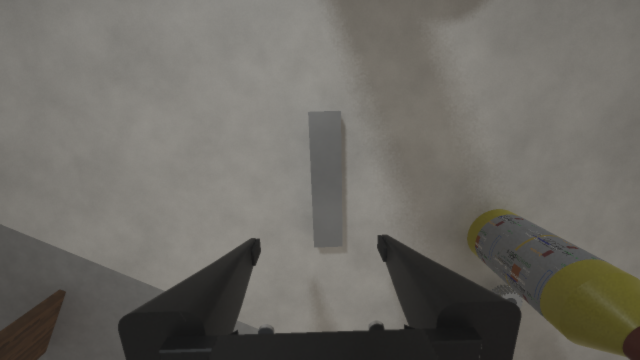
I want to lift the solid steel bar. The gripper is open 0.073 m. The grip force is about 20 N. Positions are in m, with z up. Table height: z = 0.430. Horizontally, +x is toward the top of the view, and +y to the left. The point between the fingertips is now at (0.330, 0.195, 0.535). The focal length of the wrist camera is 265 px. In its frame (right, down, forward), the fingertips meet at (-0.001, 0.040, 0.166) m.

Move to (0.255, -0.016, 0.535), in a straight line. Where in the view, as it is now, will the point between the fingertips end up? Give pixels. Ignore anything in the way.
(615, 335)

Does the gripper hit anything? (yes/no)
yes
